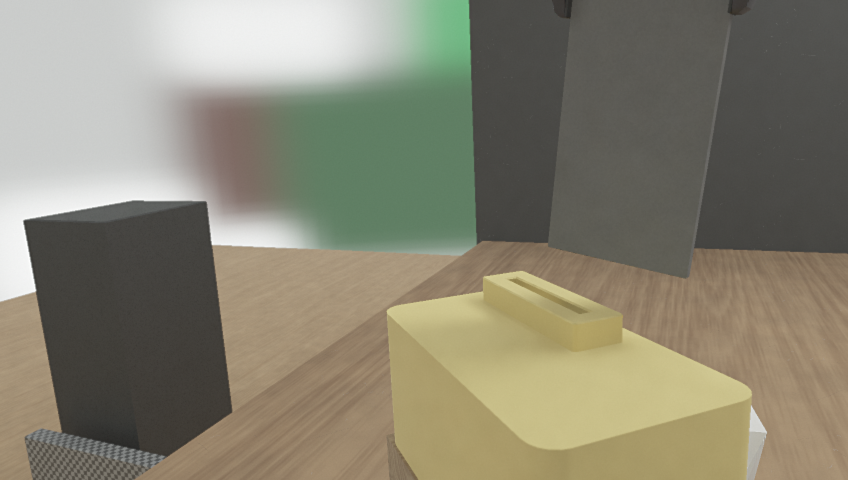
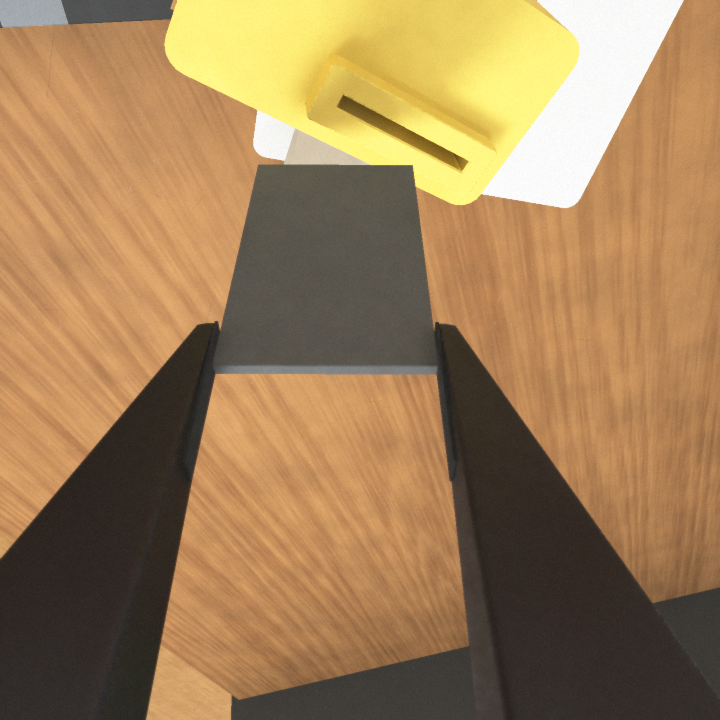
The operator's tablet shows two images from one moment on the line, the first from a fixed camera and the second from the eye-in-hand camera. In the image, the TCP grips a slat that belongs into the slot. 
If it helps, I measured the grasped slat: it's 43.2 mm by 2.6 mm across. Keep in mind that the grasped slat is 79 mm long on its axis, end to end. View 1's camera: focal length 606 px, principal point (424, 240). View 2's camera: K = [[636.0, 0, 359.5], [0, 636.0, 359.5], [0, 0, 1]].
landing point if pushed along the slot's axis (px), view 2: (332, 148)
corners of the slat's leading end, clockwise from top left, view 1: (547, 247), (551, 245), (689, 277), (686, 279)
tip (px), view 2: (335, 168)
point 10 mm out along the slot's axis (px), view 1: (544, 263)
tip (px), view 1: (613, 261)

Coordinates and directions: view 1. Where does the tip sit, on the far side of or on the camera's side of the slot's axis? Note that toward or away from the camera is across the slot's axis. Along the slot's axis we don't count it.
camera's side
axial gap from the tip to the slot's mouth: 12.7 mm
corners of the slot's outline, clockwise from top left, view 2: (343, 95), (469, 161), (462, 172), (336, 107)
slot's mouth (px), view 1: (544, 293)
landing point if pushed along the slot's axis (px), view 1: (613, 301)
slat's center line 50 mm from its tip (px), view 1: (636, 90)
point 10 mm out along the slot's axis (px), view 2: (411, 151)
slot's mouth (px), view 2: (406, 135)
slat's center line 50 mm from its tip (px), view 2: (330, 277)

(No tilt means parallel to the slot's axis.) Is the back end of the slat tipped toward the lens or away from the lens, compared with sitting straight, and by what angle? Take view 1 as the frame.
Toward the lens, 2.2°

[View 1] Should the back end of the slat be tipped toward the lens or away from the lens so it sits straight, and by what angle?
Away from the lens, 2.2°

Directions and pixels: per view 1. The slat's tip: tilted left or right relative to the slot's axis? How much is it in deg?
left, 6.0°

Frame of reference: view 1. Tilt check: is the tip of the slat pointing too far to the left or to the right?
left
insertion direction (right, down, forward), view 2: [-0.11, -0.69, 0.71]

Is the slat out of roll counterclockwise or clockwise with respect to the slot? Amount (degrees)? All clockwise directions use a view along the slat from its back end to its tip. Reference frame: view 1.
counterclockwise, 29.2°

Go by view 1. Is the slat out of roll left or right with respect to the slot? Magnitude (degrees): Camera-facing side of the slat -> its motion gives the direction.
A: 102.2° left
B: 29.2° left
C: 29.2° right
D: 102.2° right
C

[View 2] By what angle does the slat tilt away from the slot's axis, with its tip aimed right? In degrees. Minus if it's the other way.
6.3

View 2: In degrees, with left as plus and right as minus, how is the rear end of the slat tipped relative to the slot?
+6.3°
